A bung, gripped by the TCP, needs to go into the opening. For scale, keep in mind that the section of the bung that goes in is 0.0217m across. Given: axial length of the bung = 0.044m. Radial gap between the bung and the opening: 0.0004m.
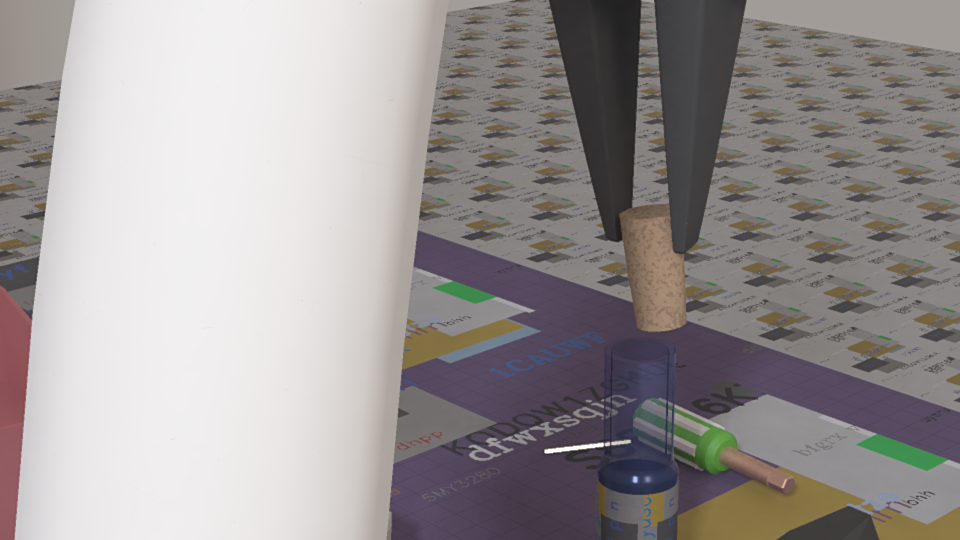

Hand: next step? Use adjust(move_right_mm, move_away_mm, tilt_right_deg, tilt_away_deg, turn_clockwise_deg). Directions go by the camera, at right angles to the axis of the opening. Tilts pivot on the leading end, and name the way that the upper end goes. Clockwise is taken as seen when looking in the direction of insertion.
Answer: adjust(-8.0, 3.7, 7, -4, 0)
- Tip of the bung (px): [661, 323]
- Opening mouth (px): [640, 349]
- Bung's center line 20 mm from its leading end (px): [656, 273]
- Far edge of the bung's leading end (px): [661, 316]
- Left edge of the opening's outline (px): [611, 349]
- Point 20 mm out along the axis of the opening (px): [641, 301]
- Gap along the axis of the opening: 12 mm
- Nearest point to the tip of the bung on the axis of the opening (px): [640, 319]
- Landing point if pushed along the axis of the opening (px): [661, 353]
